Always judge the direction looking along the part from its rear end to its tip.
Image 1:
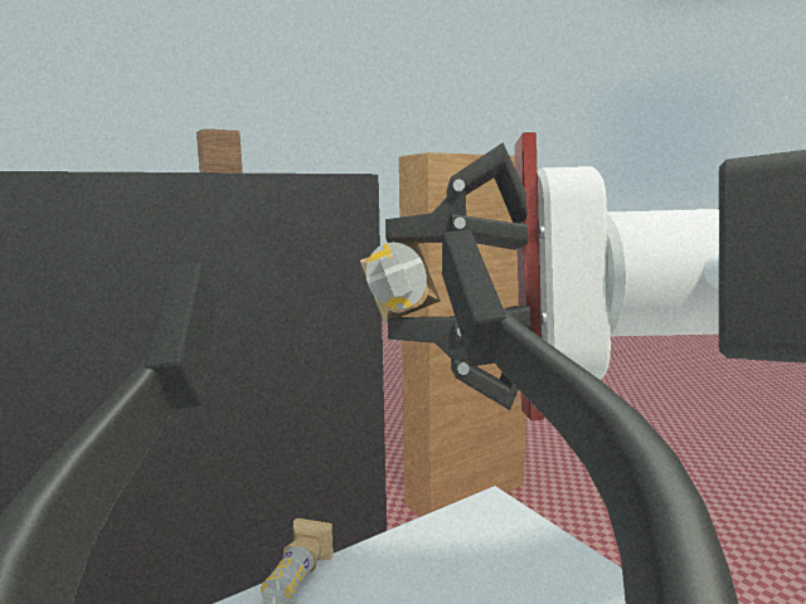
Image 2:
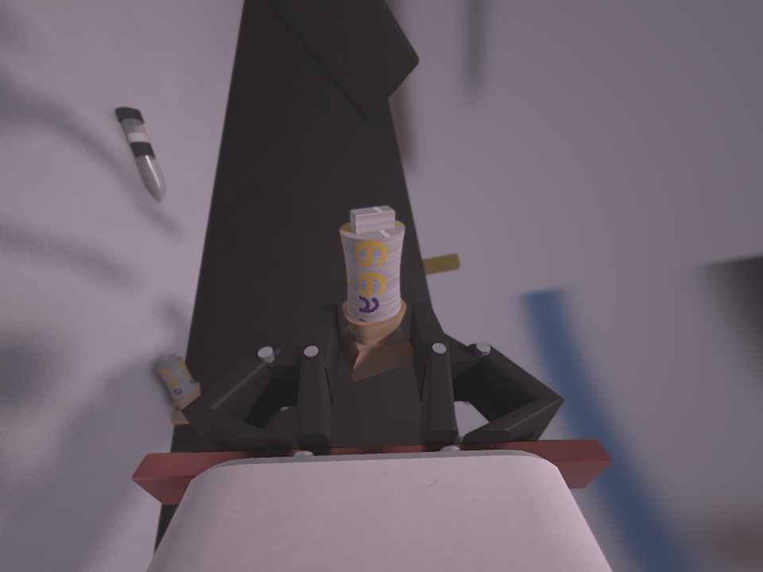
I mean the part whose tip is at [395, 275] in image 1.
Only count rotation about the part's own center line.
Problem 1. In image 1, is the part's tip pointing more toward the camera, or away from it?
toward
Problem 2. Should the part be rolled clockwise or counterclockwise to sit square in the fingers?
counterclockwise
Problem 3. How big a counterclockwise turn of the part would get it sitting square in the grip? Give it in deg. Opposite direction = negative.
+20
